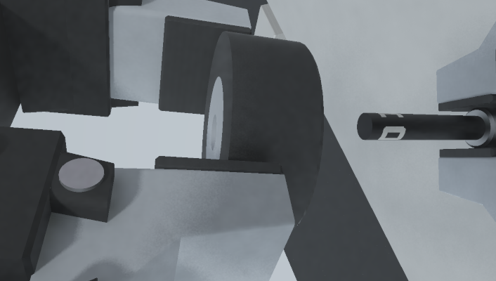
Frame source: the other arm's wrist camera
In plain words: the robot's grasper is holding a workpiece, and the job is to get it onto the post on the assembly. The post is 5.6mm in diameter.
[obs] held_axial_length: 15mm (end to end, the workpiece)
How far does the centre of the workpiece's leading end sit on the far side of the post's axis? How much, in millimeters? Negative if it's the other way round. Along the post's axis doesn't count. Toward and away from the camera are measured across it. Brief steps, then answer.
Leading end at (288, 138), post at (364, 126)
Gap along the axis ≈ 15.9 mm
Pushed straight on, it lands at (358, 138)
Its miss has a component of 5.9 px away from the camera
Scale that way ≈ 2.67 px/mm
Offset = 5.9 / 2.67 = 2.2 mm
So: 2.2

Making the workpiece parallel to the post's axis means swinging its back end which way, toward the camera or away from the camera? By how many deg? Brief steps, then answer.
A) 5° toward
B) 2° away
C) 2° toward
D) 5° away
Leading end at (288, 138)
10 mm back along its center line: (238, 134)
If it were straight, that would be at (239, 138)
The difference has a component of 1.4 px away from the camera
At about 1.5 px/mm, that's 1.4 / 1.5 = 0.9 mm
Its back end leans asin(0.9 / 10) = 5° that way, so its leading end points toward the camera
So: A
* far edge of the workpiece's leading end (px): (265, 137)
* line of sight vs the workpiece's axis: 72°
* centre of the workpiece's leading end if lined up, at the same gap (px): (293, 125)
